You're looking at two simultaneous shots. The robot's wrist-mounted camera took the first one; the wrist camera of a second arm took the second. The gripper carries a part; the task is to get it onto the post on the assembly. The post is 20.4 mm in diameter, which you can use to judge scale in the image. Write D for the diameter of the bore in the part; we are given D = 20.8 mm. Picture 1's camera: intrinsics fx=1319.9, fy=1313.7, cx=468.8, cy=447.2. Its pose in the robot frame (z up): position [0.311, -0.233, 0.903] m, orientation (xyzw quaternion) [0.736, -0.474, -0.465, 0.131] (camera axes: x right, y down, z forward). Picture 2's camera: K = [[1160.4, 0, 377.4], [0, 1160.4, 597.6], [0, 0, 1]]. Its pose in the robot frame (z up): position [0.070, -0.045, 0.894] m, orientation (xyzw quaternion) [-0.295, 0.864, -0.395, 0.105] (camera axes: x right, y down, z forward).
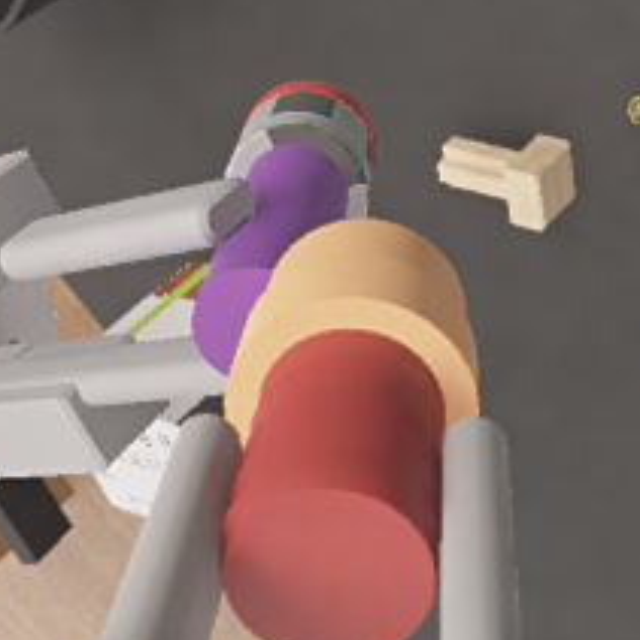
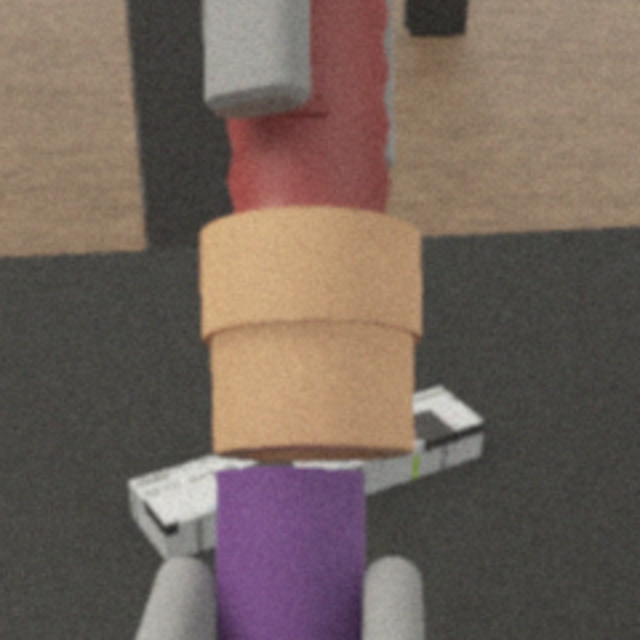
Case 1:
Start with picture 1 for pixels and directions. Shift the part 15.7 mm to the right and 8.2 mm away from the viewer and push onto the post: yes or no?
No. That move goes the wrong way. Move the part 15.7 mm to the left and 8.2 mm away from the viewer. Then push it straight on.
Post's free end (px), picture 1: (257, 328)
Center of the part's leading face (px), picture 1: (366, 313)
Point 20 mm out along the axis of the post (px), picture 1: (239, 388)
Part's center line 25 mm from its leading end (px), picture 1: (355, 388)
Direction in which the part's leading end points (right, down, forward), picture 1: [-0.01, -0.49, 0.87]
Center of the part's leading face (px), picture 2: (314, 455)
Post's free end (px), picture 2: (290, 471)
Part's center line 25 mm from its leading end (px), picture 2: (311, 288)
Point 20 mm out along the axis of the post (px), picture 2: (290, 324)
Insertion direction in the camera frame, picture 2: [0.00, 1.00, 0.04]
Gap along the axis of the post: 3.6 mm
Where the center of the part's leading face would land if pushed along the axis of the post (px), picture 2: (314, 479)
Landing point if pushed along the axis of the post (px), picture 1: (367, 303)

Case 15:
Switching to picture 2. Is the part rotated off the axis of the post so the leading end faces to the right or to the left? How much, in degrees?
1° right
